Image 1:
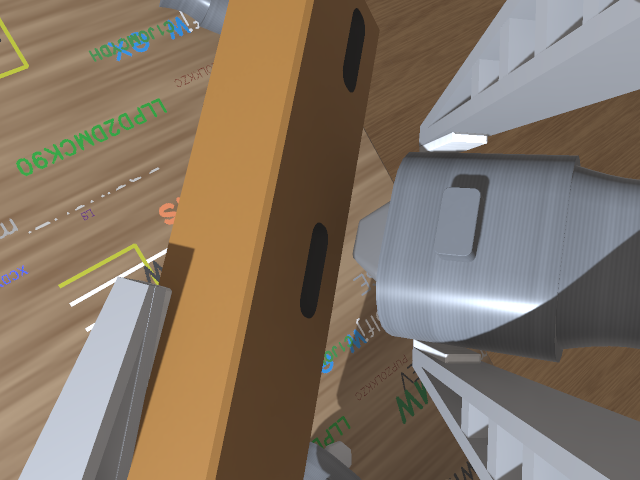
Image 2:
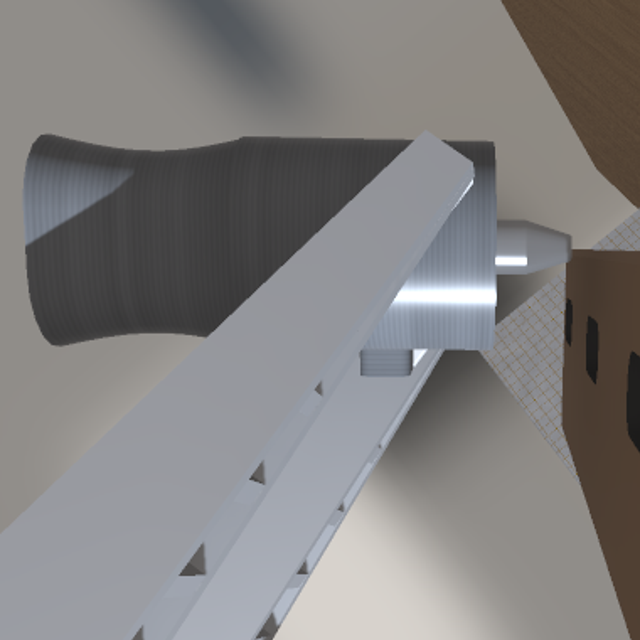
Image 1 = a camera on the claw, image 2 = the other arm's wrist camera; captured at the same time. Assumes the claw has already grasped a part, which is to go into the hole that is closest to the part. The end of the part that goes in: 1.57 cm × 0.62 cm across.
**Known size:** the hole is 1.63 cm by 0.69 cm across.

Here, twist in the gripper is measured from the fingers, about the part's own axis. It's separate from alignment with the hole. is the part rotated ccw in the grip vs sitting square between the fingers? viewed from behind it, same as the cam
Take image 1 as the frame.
no
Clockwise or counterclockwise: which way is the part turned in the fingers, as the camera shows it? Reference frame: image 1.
clockwise
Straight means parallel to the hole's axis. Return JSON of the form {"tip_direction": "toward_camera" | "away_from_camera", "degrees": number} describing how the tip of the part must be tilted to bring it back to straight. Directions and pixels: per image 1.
{"tip_direction": "toward_camera", "degrees": 2}
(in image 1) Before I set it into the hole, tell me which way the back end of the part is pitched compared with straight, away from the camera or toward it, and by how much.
Toward the camera by 2°
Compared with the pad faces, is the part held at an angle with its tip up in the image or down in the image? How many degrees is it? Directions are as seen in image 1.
Up, 3°
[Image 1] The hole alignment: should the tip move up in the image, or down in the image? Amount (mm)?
Down, 5.8 mm
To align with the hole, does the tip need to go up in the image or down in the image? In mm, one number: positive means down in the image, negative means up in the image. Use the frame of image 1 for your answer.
5.8
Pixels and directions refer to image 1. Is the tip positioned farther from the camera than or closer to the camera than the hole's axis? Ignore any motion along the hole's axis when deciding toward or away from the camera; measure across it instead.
Farther
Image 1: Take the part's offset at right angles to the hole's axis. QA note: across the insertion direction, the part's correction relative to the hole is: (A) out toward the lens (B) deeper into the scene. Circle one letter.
A
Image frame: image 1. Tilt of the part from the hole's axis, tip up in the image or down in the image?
Up
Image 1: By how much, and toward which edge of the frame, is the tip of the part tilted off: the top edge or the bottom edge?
2° toward the top edge
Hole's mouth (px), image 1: (314, 270)
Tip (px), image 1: (358, 239)
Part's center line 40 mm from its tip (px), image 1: (591, 260)
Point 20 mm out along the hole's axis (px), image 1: (430, 278)
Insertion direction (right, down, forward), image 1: [-0.91, -0.04, 0.42]
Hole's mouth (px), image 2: (591, 348)
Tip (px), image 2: (568, 248)
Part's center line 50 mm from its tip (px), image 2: (142, 242)
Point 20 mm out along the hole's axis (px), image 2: (415, 344)
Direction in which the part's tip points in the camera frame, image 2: [1.00, 0.00, 0.08]
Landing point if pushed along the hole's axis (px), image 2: (588, 248)
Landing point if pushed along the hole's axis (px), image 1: (346, 239)
